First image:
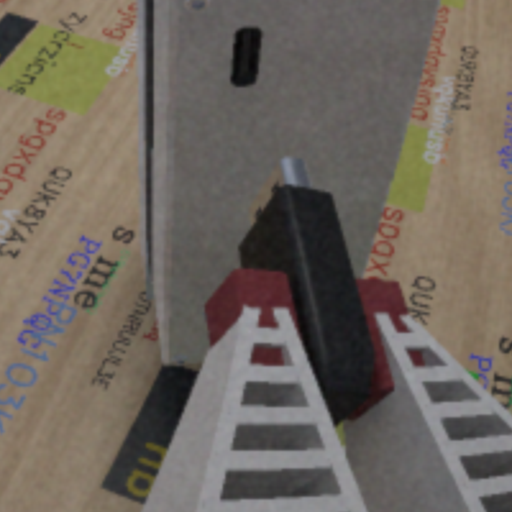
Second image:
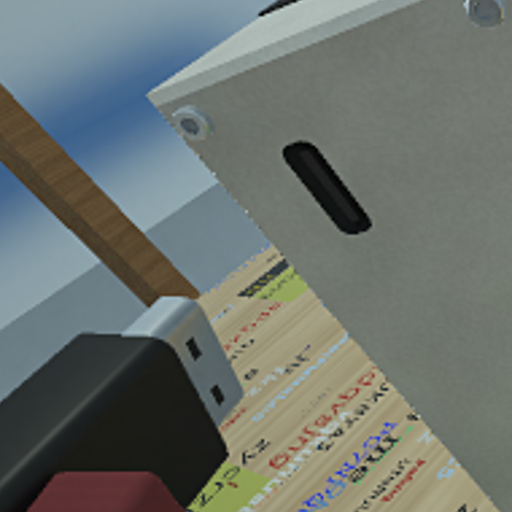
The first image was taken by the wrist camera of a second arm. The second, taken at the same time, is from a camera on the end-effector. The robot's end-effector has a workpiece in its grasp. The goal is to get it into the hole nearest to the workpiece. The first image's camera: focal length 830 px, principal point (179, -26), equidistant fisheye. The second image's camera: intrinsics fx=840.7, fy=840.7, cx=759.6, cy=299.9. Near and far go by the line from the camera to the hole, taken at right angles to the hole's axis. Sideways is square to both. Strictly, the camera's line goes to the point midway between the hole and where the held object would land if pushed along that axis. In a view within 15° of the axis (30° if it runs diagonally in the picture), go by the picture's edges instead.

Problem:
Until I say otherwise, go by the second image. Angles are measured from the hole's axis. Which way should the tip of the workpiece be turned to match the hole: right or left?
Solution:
Left
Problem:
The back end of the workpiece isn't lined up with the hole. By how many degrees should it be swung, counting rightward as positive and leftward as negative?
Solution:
+2.6°
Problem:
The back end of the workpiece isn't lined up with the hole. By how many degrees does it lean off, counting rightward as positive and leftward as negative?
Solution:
-2.6°
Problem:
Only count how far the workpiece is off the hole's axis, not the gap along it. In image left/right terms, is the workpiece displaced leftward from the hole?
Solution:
No
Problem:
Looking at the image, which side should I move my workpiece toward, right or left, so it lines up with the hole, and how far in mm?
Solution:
Left, 1 mm
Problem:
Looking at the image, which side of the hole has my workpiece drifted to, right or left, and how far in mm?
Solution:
Right, 1 mm
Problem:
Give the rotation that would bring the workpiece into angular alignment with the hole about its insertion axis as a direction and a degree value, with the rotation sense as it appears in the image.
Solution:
anticlockwise 20.2 deg
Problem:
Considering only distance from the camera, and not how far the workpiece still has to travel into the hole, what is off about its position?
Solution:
It is too far from the camera
